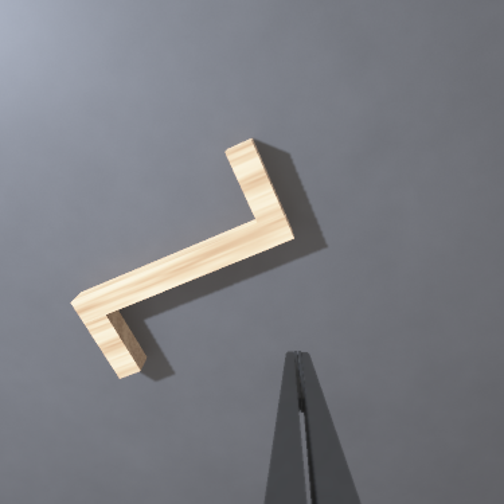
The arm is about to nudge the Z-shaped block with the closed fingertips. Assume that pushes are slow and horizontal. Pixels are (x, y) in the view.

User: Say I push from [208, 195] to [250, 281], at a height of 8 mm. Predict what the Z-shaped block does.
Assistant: It slides, and turns clockwise by about 25° (seen from above).
